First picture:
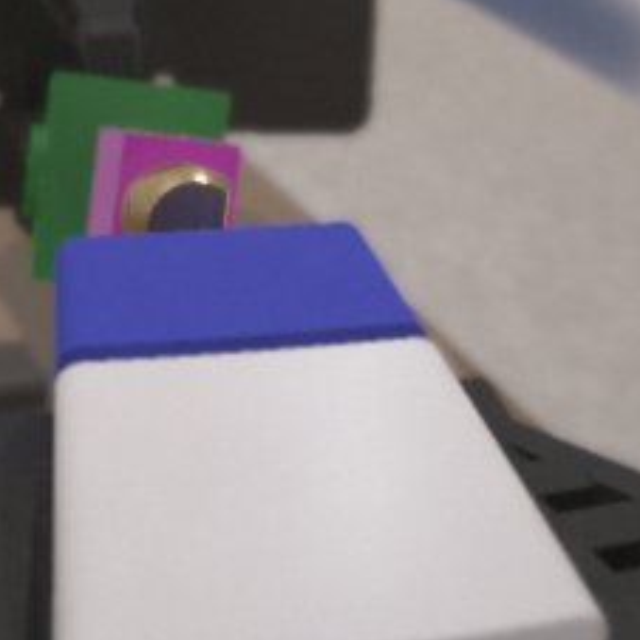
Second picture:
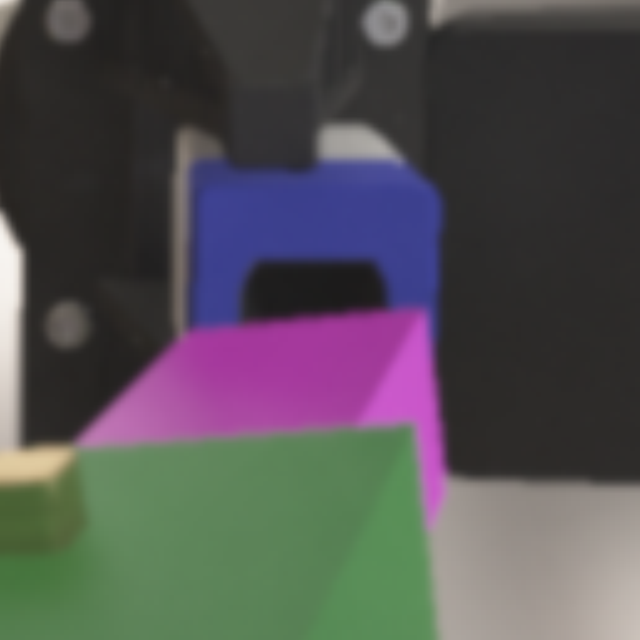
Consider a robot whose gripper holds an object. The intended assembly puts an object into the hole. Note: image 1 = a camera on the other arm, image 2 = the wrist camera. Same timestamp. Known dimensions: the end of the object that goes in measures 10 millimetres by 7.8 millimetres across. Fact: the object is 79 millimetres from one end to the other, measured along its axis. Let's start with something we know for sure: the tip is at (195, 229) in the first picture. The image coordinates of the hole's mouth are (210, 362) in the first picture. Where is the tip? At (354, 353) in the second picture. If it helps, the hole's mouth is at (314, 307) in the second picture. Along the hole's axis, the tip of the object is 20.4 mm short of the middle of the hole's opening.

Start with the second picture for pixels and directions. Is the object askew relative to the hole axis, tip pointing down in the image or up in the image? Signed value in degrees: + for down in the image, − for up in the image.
-3
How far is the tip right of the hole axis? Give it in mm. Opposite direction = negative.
+0.6
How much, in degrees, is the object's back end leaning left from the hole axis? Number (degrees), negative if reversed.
+17
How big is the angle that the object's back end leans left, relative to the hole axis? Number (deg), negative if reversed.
+17
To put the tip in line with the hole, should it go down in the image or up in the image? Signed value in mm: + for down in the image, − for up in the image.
+1.4
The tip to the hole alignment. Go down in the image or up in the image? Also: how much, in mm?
1.4 mm down
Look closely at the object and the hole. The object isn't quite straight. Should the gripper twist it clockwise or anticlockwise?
clockwise
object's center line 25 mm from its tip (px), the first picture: (159, 205)
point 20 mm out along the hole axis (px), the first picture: (179, 239)
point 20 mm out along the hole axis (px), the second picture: (343, 372)
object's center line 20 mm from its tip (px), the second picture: (293, 447)
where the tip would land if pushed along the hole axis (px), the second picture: (322, 290)
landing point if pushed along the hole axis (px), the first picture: (232, 352)
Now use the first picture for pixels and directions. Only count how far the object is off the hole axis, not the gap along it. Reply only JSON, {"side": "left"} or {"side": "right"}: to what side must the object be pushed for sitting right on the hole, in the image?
{"side": "left"}
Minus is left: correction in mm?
-1.5 mm
